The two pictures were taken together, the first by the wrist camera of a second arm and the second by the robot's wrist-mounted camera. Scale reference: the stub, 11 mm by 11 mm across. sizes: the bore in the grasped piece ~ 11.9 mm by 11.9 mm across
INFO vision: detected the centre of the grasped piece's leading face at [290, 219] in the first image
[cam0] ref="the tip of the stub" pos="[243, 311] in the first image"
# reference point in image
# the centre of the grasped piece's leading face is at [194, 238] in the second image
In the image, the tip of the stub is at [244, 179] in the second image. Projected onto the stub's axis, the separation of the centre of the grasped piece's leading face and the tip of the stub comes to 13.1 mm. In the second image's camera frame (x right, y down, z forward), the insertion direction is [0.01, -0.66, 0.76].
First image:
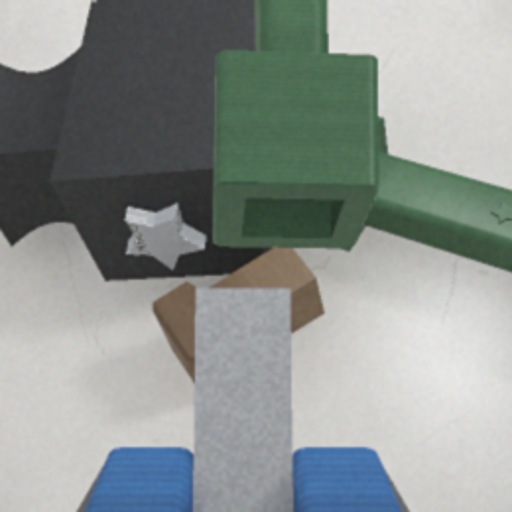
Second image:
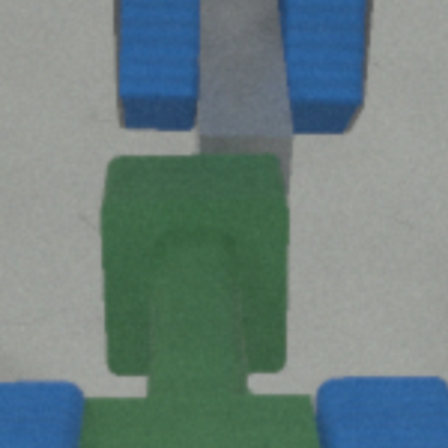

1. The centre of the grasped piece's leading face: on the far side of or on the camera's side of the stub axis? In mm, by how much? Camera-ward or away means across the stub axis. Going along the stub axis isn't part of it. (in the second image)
0.4 mm to the far side
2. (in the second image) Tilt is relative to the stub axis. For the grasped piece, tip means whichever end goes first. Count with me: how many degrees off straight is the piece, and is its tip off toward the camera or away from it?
9 degrees, away from the camera.
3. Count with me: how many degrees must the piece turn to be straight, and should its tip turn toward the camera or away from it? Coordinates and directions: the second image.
9 degrees, toward the camera.
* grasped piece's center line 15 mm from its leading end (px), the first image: [290, 104]
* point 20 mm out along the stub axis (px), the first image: [243, 166]
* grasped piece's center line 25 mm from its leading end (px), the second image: [196, 323]
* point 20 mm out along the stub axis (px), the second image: [249, 262]
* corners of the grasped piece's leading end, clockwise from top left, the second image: [106, 155], [281, 151], [278, 316], [113, 318]
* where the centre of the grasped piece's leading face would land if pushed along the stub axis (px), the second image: [194, 184]
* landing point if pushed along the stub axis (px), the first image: [291, 314]
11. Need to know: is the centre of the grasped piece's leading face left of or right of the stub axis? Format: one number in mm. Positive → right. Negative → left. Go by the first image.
6.0
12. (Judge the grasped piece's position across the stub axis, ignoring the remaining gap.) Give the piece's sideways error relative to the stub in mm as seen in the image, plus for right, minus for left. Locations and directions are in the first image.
+6.0 mm
